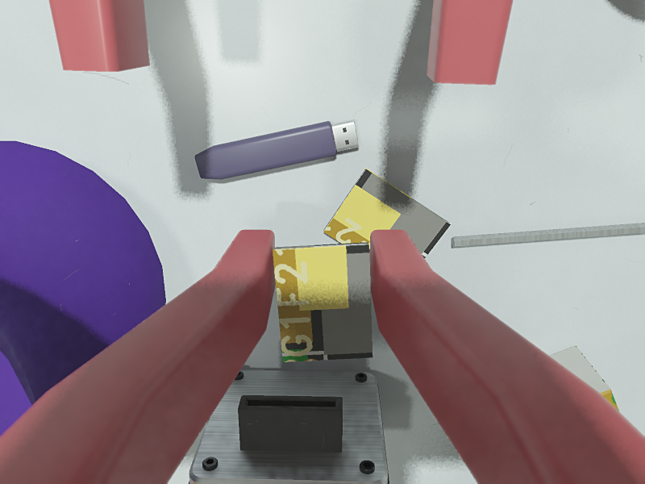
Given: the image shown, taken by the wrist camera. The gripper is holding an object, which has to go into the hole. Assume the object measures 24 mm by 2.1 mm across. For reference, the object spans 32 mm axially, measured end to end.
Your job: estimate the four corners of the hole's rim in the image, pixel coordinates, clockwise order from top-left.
[247, 398], [335, 399], [335, 405], [245, 404]

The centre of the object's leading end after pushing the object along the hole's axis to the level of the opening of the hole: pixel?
[327, 400]

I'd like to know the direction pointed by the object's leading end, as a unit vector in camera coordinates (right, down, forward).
[0.06, 0.94, 0.32]

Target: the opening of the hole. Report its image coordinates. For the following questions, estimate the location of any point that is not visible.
[290, 402]

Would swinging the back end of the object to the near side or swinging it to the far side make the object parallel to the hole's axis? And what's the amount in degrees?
0 deg

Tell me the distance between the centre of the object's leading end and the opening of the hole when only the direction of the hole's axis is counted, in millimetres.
13 mm

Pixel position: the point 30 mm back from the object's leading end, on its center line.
[321, 253]

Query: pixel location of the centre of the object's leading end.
[327, 358]
